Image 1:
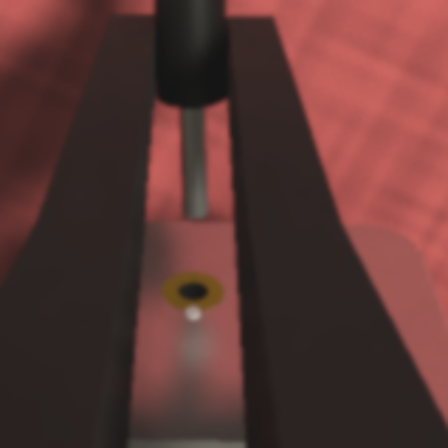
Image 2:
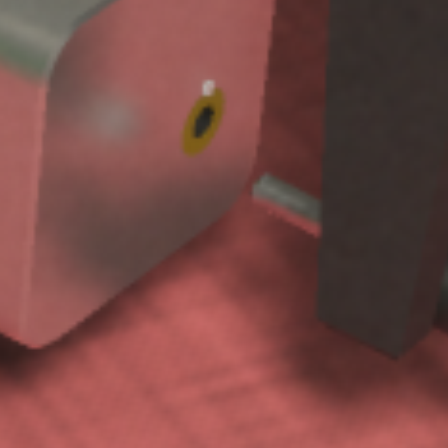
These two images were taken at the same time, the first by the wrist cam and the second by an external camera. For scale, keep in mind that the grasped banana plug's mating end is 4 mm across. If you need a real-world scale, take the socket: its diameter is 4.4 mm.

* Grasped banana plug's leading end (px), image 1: (195,214)
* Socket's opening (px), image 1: (193,291)
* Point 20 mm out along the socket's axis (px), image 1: (195,162)
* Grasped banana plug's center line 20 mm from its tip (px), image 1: (192,82)
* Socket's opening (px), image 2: (203,121)
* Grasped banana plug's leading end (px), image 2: (257,186)
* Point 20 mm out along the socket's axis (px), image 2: (338,185)
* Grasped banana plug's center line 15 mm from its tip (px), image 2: (361,240)
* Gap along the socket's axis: 9 mm
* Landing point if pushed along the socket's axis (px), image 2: (198,157)
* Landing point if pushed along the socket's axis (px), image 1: (194,269)

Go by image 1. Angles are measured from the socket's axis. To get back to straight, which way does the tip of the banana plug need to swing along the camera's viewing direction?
Away from the camera

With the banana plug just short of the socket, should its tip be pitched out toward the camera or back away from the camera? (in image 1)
Back away from the camera

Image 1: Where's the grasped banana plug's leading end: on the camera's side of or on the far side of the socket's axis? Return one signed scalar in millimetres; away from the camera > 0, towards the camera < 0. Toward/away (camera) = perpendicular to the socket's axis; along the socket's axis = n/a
5

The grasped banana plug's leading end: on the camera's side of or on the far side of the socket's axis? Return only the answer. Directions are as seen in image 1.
Far side

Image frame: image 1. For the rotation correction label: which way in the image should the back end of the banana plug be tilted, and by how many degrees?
Right, 3°

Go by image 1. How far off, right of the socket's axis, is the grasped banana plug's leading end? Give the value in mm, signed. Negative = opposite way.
0

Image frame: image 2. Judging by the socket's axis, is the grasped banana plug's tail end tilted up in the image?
No
